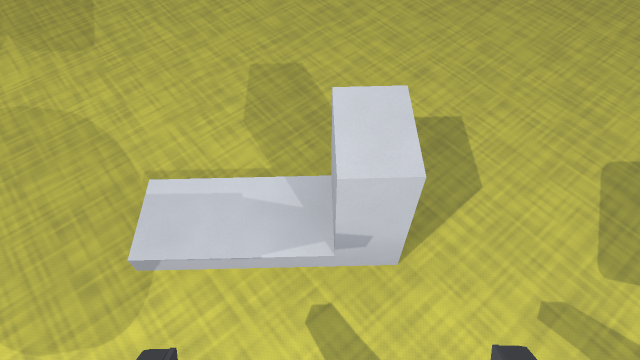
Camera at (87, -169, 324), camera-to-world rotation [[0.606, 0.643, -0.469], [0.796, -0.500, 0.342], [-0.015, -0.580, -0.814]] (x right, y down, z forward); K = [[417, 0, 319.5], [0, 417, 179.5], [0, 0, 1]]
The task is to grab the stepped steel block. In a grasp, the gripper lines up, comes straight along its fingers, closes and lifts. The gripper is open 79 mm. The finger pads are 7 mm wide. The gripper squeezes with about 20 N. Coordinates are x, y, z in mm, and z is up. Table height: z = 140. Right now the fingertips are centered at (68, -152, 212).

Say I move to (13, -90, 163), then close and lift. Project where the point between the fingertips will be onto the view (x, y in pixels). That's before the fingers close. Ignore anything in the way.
(363, 194)

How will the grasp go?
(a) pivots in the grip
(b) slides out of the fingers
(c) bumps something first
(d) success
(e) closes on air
d

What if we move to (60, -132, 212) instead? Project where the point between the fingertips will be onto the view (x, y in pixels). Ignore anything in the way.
(372, 285)

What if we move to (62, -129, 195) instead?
(378, 303)

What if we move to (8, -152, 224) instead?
(207, 174)

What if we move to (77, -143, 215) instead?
(385, 359)

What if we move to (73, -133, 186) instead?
(389, 348)

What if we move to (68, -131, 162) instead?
(377, 350)
